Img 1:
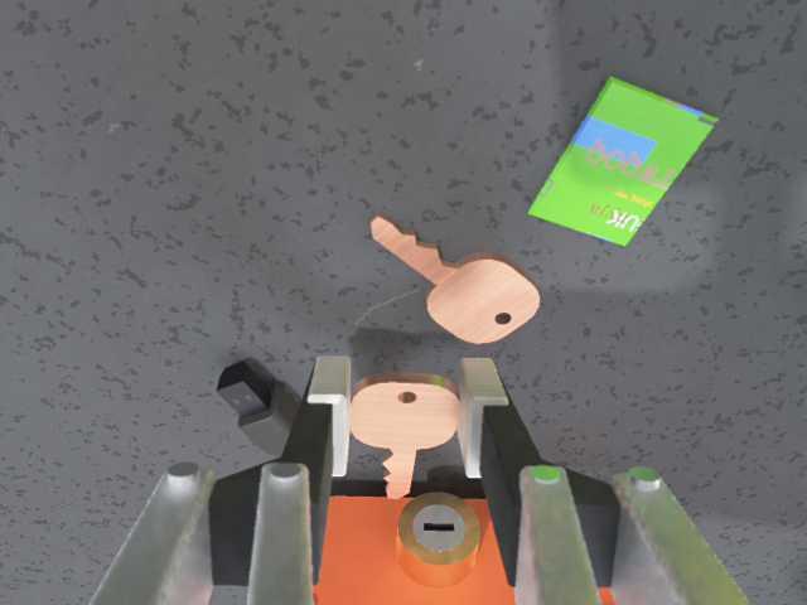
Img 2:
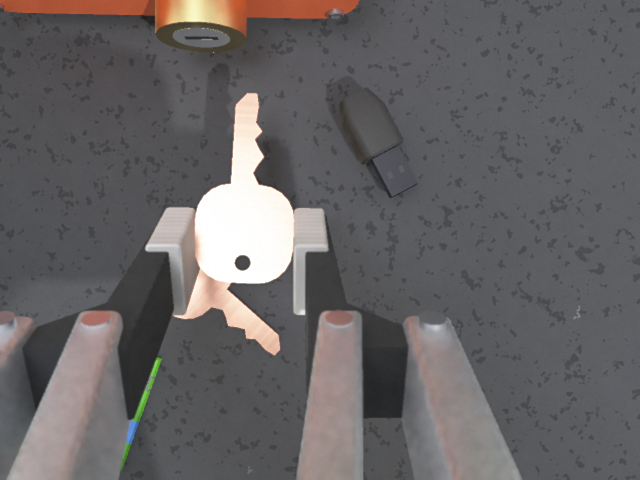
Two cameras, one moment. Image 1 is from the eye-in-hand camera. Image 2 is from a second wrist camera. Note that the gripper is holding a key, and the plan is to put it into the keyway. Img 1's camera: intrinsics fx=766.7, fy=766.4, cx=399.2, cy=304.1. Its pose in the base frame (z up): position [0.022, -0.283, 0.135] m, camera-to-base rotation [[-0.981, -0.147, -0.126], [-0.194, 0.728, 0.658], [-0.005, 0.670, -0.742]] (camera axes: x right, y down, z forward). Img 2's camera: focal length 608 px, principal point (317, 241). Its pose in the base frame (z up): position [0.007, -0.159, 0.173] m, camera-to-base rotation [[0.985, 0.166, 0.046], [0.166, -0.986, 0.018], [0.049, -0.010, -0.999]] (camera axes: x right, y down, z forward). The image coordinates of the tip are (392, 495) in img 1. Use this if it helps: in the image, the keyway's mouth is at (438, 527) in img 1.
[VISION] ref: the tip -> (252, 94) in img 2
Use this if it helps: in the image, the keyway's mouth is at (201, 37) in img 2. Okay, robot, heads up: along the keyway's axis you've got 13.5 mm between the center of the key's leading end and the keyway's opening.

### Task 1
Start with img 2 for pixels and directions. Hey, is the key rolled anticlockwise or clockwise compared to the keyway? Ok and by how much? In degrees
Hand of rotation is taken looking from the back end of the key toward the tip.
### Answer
1° anticlockwise

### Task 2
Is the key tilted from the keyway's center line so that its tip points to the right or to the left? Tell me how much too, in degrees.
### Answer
3° right

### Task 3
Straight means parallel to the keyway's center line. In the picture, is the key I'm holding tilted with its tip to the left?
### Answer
No

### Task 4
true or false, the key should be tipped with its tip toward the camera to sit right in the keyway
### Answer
true

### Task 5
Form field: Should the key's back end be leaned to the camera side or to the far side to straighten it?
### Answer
The back end should be leaned 3° to the far side.
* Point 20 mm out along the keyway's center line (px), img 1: (444, 481)
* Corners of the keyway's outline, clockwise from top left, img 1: (423, 523), (454, 523), (454, 531), (423, 530)
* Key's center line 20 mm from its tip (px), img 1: (399, 448)
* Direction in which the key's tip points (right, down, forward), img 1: [-0.08, 0.71, 0.70]
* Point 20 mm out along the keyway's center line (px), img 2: (201, 120)
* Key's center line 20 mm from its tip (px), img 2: (248, 176)
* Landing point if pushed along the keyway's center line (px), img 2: (252, 39)
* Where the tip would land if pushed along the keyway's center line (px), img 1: (391, 525)

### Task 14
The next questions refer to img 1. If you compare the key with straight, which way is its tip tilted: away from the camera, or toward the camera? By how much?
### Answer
Away from the camera, 3 degrees

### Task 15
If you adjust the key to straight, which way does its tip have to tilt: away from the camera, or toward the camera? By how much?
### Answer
Toward the camera, 3 degrees
